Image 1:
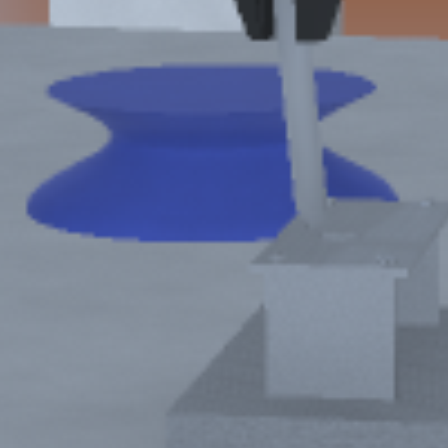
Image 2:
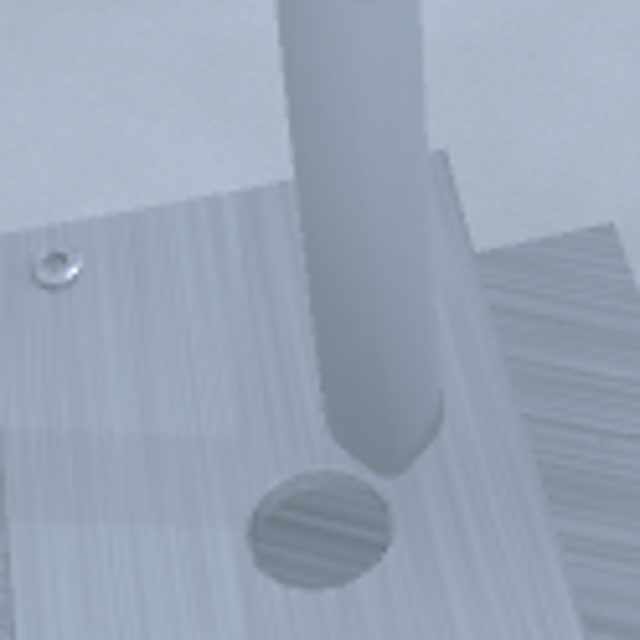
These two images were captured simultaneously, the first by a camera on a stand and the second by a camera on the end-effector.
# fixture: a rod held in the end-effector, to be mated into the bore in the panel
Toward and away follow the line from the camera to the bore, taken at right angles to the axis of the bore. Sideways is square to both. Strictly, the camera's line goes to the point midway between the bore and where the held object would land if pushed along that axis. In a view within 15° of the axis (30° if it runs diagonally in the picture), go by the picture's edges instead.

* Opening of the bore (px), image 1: [338, 236]
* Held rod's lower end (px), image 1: [313, 226]
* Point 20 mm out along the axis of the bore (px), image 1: [338, 154]
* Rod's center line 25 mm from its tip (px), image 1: [302, 123]
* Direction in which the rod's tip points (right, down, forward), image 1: [0.10, 0.98, 0.15]
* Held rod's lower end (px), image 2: [389, 458]
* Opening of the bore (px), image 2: [318, 525]
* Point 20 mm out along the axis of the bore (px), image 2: [258, 341]
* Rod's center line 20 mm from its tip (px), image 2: [368, 249]
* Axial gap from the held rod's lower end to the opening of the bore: 2.8 mm
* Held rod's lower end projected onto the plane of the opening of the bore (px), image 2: [395, 481]
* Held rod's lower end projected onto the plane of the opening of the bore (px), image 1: [313, 237]
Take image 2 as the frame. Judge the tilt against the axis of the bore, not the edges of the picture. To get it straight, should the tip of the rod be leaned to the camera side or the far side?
Lean it 2° to the far side.
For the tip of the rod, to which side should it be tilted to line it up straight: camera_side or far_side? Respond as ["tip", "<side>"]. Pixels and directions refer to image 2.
["tip", "far_side"]
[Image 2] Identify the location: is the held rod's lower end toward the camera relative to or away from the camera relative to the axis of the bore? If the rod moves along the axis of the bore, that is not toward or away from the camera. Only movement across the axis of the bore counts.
Away
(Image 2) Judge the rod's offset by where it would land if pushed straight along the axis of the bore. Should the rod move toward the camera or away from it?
toward
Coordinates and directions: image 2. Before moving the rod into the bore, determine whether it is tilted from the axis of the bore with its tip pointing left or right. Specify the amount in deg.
6 degrees left
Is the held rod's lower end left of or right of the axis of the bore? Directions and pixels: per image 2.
Right
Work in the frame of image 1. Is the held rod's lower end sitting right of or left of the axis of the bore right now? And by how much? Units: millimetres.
6.0 mm left
